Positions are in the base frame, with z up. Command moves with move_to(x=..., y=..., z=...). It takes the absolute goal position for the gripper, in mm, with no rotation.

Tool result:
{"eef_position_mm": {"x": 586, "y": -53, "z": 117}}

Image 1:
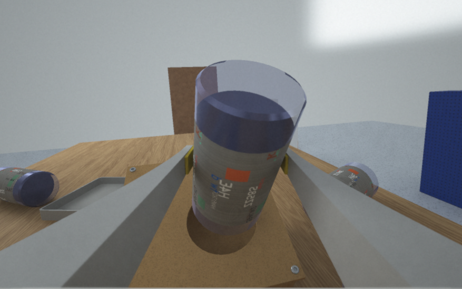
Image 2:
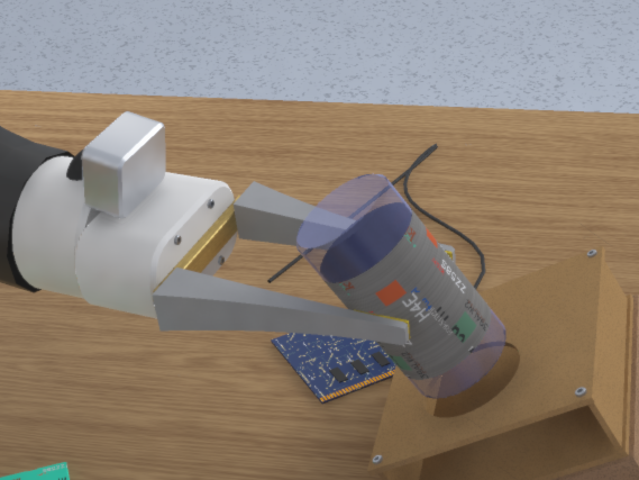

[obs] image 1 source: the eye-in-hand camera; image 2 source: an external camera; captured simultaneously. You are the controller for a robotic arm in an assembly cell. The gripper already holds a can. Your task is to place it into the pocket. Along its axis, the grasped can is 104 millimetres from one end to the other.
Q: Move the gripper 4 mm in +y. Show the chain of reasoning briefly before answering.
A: Now at {"x": 586, "y": -53, "z": 117}
Move by {"x": 0, "y": 4, "z": 0}
x: 586 + 0 = 586
y: -53 + 4 = -49
z: 117 + 0 = 117
Final answer: move_to(x=586, y=-49, z=117)
